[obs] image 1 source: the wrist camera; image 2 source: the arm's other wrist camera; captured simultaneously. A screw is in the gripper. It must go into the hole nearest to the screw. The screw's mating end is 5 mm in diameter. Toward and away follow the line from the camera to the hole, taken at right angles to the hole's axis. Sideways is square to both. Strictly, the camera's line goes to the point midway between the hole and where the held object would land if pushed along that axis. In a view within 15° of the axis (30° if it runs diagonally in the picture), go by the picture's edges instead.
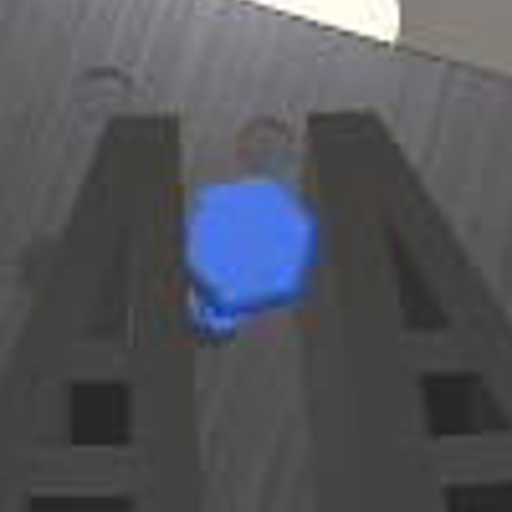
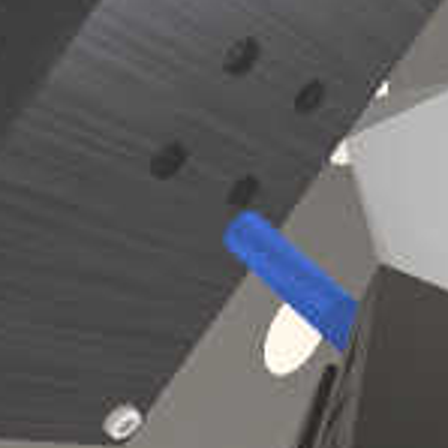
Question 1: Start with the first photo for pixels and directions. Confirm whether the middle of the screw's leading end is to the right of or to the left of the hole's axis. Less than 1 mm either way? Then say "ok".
ok
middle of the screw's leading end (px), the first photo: (218, 299)
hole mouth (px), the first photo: (210, 318)
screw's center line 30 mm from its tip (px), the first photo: (246, 243)
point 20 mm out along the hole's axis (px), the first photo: (224, 288)
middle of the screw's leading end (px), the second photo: (240, 228)
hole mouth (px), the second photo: (168, 160)
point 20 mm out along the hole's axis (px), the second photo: (281, 266)
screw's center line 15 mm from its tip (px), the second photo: (335, 315)
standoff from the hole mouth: 13.3 mm
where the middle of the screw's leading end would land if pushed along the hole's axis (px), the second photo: (168, 160)
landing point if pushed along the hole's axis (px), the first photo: (209, 317)
